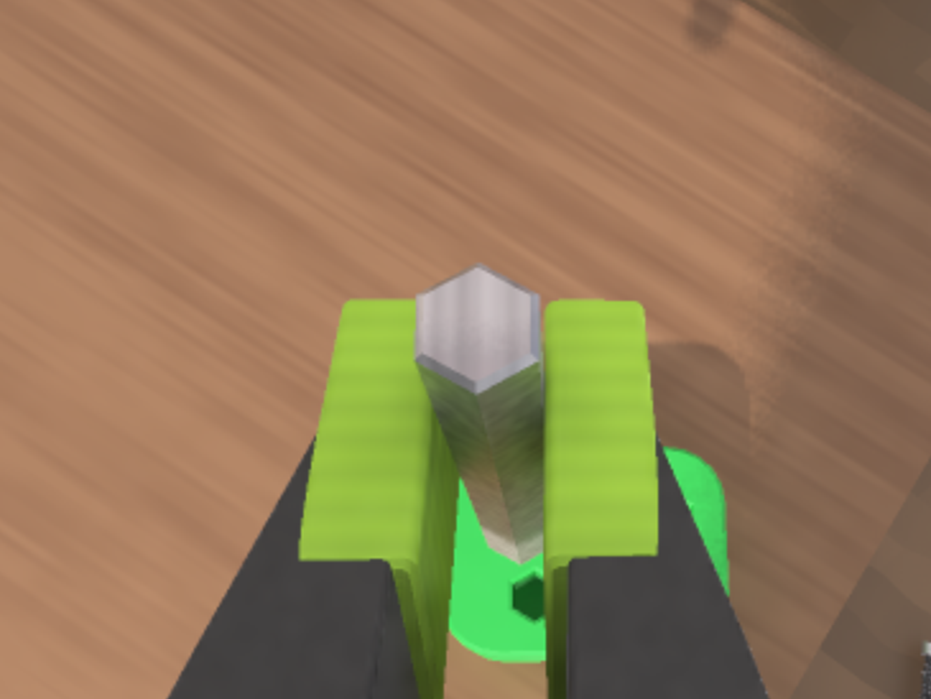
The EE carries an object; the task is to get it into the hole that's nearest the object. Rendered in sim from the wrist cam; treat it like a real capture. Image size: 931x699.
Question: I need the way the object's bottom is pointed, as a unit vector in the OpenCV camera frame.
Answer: [-0.06, 0.25, 0.97]
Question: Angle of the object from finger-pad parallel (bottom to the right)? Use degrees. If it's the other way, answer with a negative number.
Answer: 0.4
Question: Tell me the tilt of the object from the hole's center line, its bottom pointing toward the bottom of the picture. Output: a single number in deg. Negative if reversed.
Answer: 1.5
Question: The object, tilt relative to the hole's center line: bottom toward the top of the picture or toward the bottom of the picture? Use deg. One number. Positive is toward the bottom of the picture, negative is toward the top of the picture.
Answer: 1.5
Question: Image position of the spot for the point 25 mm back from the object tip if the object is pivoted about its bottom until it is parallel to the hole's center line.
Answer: [510, 483]
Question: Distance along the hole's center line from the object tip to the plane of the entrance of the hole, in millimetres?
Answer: Can't tell exactly when looking along the axis: about 59 to 78 mm. A look from the side would settle it.
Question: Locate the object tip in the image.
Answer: [521, 529]
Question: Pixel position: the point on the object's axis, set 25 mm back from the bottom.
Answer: [509, 477]
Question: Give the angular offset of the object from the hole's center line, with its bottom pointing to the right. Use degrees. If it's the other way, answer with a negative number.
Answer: 0.2
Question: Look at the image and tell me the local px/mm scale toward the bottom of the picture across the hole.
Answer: 5.6
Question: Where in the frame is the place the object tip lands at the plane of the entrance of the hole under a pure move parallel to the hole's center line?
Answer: [535, 591]
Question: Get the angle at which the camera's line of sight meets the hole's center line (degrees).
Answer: 6.7°
